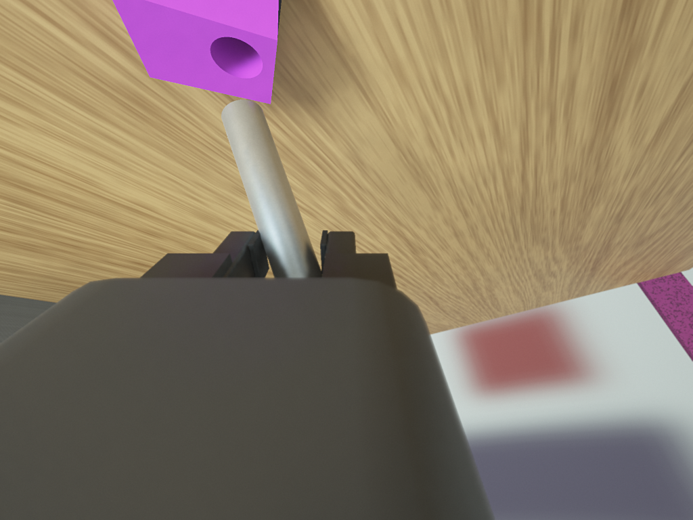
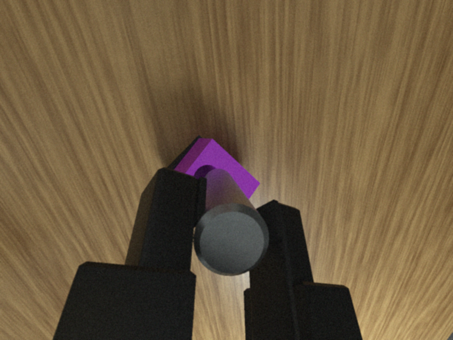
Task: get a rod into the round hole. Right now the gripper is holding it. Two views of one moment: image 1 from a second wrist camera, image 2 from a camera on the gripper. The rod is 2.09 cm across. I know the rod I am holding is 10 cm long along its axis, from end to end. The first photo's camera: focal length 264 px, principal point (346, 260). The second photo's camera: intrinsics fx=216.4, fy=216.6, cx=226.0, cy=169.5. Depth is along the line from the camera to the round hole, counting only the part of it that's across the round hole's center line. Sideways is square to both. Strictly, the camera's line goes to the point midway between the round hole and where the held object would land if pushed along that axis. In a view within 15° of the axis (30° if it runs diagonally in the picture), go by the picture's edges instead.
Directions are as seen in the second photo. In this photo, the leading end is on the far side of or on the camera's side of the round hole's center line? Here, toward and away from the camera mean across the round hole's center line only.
camera's side
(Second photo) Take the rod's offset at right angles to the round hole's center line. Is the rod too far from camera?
No
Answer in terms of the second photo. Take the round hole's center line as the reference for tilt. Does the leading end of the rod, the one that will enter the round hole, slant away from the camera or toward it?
away
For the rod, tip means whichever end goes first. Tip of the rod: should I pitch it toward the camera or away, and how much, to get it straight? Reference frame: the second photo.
Toward, 20°
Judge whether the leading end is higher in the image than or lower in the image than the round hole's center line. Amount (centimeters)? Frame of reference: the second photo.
higher, 0.16 cm
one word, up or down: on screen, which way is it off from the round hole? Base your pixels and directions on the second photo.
up
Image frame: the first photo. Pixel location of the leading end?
(242, 113)
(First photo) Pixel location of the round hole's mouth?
(237, 59)
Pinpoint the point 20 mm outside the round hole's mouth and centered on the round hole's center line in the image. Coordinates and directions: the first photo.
(235, 95)
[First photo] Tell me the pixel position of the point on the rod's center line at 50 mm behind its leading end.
(272, 200)
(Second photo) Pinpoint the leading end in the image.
(218, 182)
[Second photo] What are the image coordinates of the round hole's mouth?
(207, 179)
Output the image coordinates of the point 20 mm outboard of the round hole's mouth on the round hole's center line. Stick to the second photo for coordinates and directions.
(216, 184)
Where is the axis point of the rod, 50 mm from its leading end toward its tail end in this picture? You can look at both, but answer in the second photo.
(222, 198)
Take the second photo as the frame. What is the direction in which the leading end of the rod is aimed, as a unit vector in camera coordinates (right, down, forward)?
[-0.07, -0.10, 0.99]
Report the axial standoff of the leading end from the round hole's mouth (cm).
2.81 cm
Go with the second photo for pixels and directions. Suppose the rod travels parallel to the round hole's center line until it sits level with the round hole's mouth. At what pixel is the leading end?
(205, 176)
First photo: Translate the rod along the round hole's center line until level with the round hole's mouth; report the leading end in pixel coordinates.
(244, 62)
